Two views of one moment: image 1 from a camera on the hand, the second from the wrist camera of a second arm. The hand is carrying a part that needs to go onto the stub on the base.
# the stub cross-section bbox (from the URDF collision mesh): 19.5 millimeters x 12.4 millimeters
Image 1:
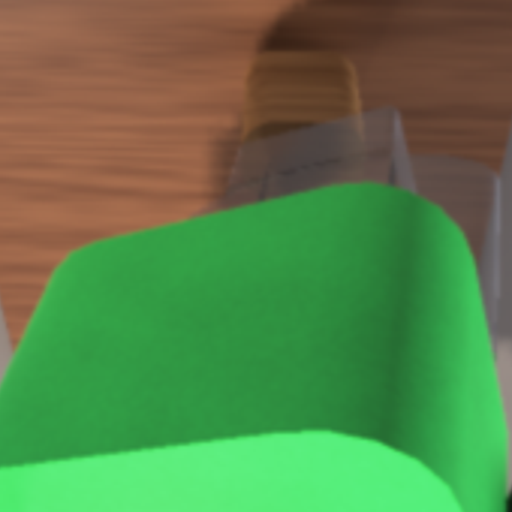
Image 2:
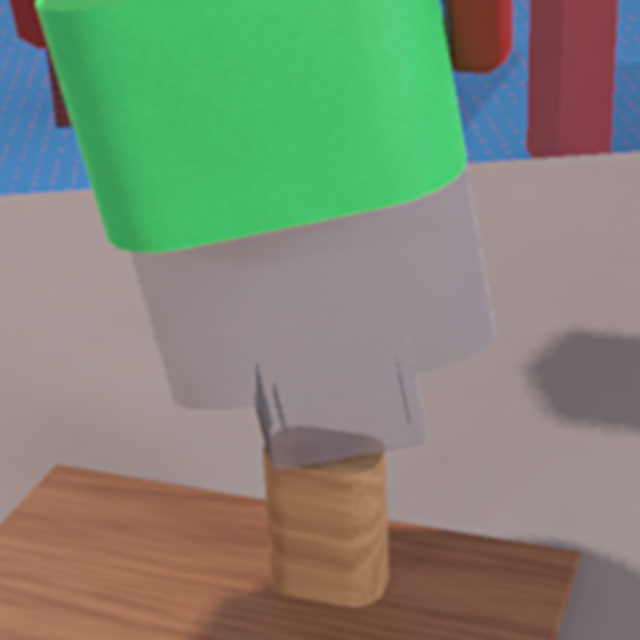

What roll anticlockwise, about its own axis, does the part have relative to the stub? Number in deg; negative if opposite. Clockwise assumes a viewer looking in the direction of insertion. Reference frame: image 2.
20.6
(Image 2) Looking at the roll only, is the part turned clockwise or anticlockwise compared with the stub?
Anticlockwise
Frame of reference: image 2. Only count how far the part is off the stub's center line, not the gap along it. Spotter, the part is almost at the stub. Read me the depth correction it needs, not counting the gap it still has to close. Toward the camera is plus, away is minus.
-1.5 mm
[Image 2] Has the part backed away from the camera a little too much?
No
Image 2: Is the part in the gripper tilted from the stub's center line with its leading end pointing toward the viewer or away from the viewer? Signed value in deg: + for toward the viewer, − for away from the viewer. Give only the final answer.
-0.2
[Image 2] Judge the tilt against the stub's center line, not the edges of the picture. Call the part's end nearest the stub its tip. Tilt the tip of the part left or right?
Left
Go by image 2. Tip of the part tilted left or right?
Right
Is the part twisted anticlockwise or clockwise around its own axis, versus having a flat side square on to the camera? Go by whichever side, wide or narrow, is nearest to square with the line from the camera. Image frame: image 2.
Clockwise
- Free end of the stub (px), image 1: (302, 161)
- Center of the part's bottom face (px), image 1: (330, 177)
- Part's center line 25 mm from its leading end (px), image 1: (308, 280)
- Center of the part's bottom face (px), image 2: (347, 428)
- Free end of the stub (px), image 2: (323, 449)
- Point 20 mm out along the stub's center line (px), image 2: (318, 338)
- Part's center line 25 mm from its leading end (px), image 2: (314, 289)
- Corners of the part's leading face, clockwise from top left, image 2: (271, 415), (419, 387), (429, 443), (271, 473)
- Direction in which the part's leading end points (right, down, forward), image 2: [0.22, 0.88, 0.42]
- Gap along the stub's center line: 4.5 mm
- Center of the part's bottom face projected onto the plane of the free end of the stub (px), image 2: (348, 453)
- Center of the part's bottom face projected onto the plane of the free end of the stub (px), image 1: (329, 162)
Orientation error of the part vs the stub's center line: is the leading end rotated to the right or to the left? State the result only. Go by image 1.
Right
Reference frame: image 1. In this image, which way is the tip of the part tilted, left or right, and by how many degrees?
Right, 9.3 degrees
